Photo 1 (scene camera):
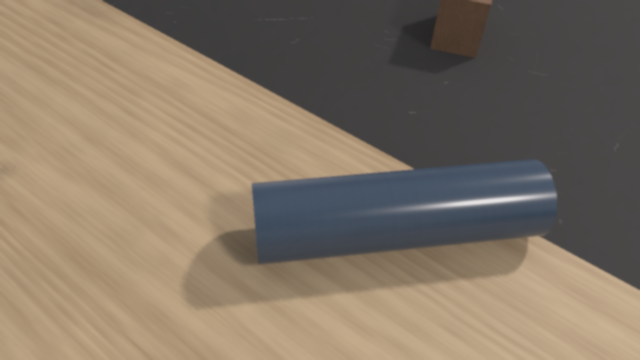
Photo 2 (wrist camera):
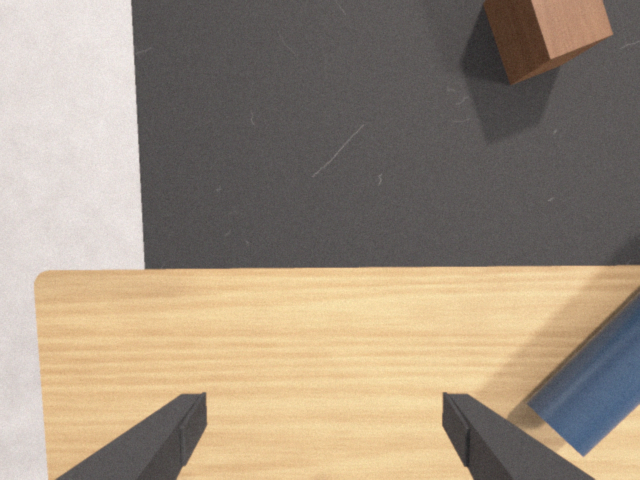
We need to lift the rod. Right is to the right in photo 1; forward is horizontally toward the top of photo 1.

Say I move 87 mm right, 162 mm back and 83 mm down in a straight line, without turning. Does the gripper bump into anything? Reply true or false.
false
